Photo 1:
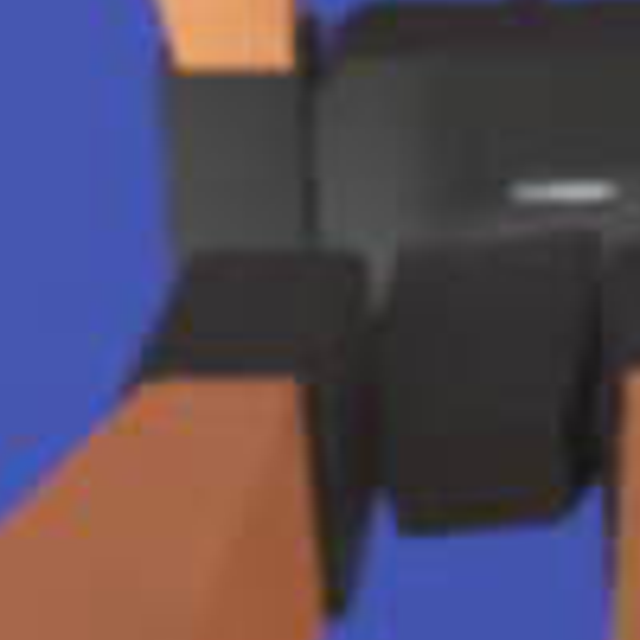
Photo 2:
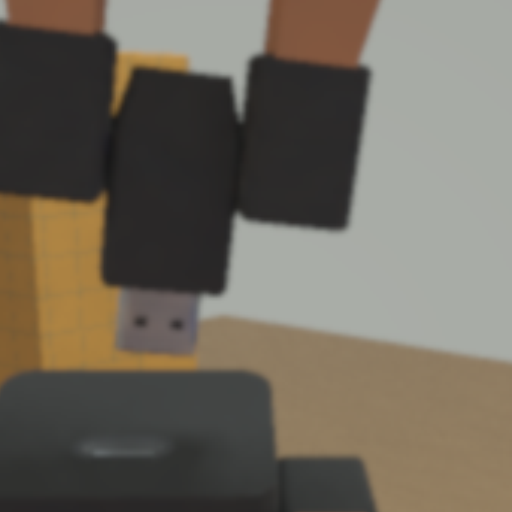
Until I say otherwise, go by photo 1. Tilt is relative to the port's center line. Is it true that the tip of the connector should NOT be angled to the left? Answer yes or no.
no
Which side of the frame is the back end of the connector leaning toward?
Left
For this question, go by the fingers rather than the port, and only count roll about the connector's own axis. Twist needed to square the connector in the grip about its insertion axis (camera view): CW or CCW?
CW
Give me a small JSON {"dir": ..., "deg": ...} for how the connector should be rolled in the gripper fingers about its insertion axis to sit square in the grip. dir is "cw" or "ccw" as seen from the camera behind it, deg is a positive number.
{"dir": "cw", "deg": 5}
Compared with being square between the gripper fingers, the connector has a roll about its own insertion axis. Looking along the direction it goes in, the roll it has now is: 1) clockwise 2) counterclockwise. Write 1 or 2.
2
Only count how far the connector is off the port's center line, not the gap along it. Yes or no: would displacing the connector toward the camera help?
No
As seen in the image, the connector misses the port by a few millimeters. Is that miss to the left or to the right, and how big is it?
To the left, 4 mm
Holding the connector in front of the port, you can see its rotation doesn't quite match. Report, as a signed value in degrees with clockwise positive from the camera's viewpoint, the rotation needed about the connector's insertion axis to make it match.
+8 degrees
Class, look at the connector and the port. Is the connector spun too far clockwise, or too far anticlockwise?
anticlockwise
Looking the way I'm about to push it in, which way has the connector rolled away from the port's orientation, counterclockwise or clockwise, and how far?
Counterclockwise, 8°.
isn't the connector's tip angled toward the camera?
yes
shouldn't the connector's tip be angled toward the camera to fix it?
no
